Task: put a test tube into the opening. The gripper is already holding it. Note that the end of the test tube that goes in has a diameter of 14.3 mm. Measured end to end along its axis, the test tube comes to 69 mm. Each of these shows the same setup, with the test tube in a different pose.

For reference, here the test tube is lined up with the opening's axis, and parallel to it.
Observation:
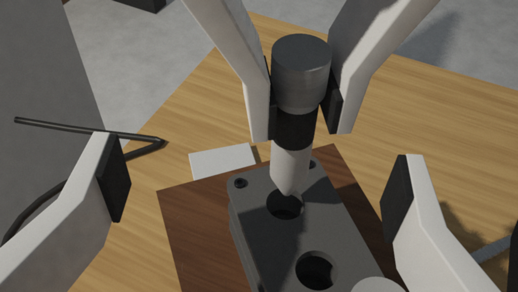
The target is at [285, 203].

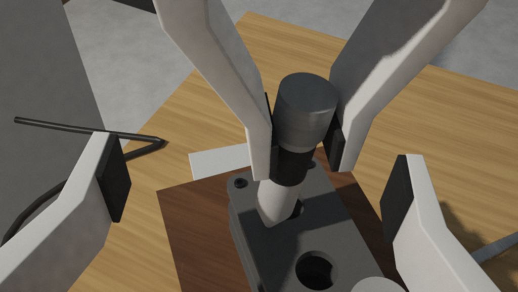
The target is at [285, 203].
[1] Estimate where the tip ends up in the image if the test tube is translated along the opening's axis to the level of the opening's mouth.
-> [268, 225]

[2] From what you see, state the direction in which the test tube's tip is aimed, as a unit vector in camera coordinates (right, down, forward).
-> [-0.15, 0.66, 0.73]

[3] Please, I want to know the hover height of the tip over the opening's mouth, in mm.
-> 1.1 mm

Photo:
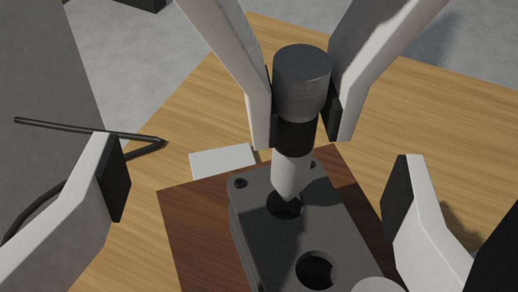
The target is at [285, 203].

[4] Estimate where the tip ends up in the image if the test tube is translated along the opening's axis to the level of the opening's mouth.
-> [286, 203]

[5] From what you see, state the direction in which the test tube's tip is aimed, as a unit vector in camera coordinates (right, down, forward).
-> [-0.02, 0.66, 0.75]

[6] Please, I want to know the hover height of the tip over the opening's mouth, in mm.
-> 3.7 mm
